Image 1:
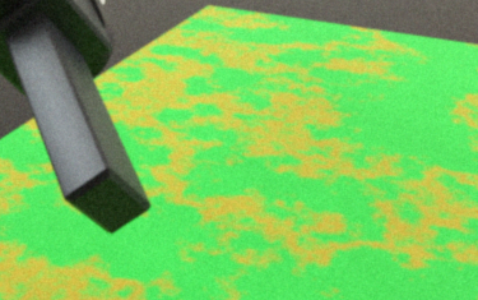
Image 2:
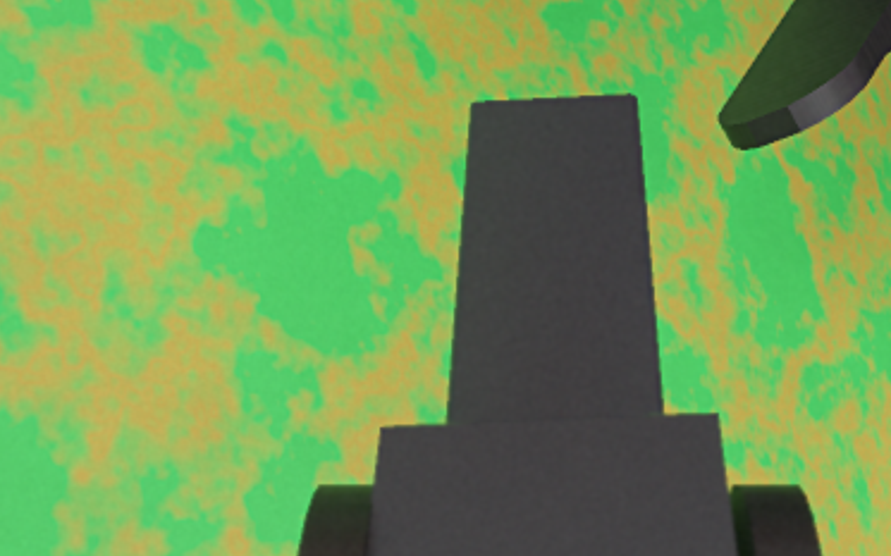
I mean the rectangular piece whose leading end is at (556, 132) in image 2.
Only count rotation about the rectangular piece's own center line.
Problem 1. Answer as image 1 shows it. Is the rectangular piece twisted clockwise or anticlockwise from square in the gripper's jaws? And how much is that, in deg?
4° clockwise

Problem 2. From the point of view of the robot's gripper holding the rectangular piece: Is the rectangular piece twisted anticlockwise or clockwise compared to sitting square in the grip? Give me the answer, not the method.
anticlockwise

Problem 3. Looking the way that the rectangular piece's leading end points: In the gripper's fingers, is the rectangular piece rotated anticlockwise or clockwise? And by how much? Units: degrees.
4° anticlockwise

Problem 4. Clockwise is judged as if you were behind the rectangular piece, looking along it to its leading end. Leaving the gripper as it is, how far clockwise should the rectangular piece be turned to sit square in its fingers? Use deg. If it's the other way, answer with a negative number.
4
